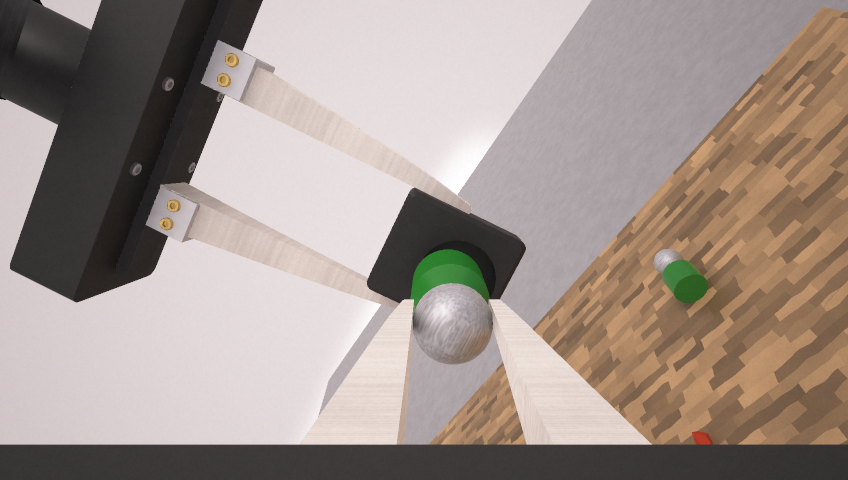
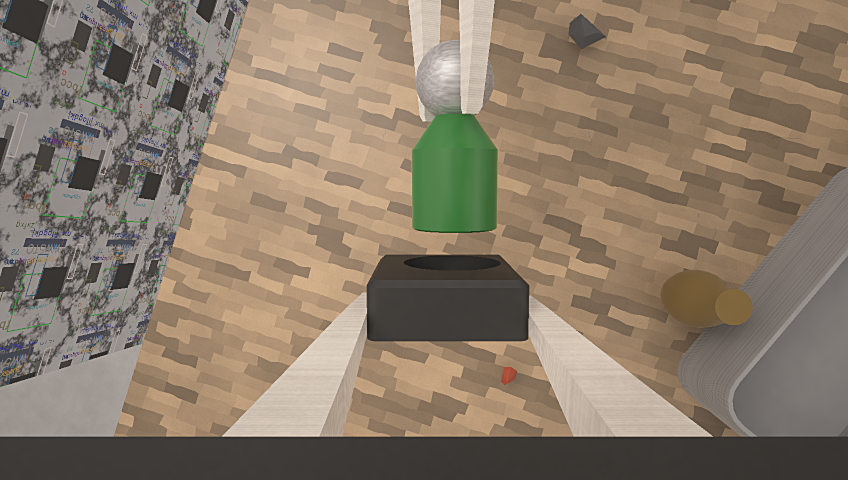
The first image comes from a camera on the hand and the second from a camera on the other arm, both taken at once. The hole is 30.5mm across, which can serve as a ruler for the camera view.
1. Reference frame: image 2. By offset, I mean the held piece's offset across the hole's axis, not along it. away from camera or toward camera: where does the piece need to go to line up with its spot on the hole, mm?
away from camera, 4 mm
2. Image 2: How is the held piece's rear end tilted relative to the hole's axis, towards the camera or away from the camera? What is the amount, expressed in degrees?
0°
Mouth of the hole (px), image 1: (456, 279)
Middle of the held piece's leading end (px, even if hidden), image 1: (447, 283)
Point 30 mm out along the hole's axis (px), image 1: (460, 302)
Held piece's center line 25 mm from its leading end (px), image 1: (450, 304)
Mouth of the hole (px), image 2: (452, 262)
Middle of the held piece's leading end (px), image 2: (454, 228)
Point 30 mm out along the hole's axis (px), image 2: (452, 165)
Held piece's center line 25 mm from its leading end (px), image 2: (454, 145)
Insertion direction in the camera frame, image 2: [0.00, 0.99, 0.12]
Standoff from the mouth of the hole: 11 mm
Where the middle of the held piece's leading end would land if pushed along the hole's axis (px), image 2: (454, 264)
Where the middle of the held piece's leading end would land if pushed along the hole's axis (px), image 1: (446, 275)
